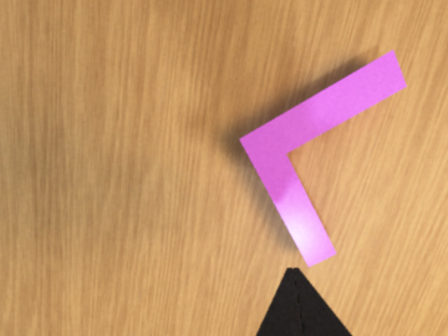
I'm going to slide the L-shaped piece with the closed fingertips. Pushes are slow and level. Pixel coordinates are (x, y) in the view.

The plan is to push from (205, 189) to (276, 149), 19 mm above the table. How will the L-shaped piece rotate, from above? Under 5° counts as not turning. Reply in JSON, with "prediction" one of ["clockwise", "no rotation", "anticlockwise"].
{"prediction": "clockwise"}
